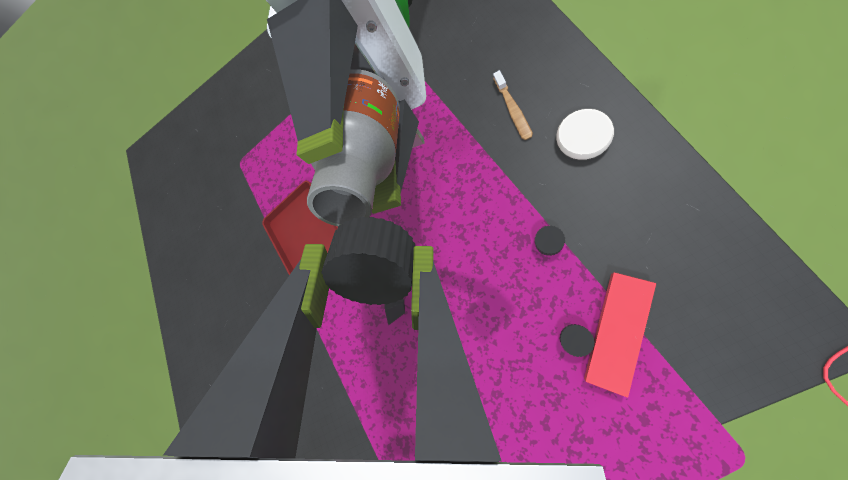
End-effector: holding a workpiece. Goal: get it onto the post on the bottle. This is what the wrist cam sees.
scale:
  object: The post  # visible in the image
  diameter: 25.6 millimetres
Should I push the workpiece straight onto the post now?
Not yet. Swing the workpiece's back end 4° to the right and 5° further from the camera, pivoting on its leading end. Move the workpiece 15.9 mm to the left and 3.4 mm nearer to the camera. Then guide it straight on.

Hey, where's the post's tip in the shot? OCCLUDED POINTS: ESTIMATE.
(339, 208)

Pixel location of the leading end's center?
(374, 246)

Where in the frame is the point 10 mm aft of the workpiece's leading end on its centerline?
(370, 266)

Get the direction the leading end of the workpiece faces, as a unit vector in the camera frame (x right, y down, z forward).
[0.06, -0.75, 0.66]

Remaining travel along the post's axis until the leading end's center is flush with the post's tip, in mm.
13.2 mm

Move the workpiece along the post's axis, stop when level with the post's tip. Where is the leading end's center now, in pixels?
(377, 220)

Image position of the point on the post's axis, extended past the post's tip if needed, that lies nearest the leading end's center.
(333, 234)
